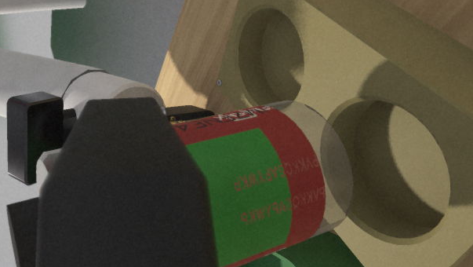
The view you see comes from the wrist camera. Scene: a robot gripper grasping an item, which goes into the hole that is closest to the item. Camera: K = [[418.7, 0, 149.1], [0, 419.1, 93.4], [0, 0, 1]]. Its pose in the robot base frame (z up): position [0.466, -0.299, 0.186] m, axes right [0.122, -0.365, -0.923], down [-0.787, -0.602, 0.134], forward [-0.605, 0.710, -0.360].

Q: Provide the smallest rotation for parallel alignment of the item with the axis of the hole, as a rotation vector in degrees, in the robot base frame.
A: [-3, 0, 0]

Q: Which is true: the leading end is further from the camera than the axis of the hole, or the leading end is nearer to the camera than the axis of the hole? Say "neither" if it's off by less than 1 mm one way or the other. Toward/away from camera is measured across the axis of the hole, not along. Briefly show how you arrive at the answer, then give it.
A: Leading end at (301, 164), hole at (375, 169)
Gap along the axis ≈ 24.8 mm
Pushed straight in, it lands at (346, 153)
Its miss has a component of 21.5 px further from the camera
Scale that way ≈ 1.85 px/mm
Offset = 21.5 / 1.85 = 11.6 mm
So: further

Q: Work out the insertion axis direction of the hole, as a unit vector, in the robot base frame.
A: [0.00, 0.00, -1.00]

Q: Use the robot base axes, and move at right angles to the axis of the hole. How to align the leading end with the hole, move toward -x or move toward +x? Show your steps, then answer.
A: Move toward the bottom of the picture ≈ 9.2 mm, along [-0.54, -0.84, 0.00]
Move further from the camera ≈ -11.7 mm, along [-0.84, 0.54, 0.00]
x: 9.2 × -0.54 + -11.7 × -0.84 = 4.9 mm
So: +x

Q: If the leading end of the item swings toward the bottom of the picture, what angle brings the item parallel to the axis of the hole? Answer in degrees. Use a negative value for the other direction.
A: 2

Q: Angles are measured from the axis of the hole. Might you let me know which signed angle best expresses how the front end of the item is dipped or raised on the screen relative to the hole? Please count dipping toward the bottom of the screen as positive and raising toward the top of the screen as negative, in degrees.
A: -2°

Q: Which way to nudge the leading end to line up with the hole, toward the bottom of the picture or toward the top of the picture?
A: down

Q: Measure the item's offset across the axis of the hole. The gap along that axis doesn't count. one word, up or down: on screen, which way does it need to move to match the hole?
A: down

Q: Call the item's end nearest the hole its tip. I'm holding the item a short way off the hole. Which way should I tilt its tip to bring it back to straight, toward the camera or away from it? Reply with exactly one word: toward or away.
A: toward

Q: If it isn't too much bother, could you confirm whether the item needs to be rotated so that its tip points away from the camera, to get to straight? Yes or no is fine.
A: No

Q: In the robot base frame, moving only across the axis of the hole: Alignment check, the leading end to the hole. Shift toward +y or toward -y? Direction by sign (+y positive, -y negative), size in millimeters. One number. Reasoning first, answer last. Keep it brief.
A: Move toward the bottom of the picture ≈ 9.2 mm, along [-0.54, -0.84, 0.00]
Move further from the camera ≈ -11.7 mm, along [-0.84, 0.54, 0.00]
y: 9.2 × -0.84 + -11.7 × 0.54 = -14.0 mm
So: -14.0
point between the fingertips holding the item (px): (125, 202)
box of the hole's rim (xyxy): [323, 100, 446, 239]
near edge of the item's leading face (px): (345, 150)
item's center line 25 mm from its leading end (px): (252, 178)
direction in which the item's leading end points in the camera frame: [0.90, -0.16, 0.39]
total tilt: 3 degrees
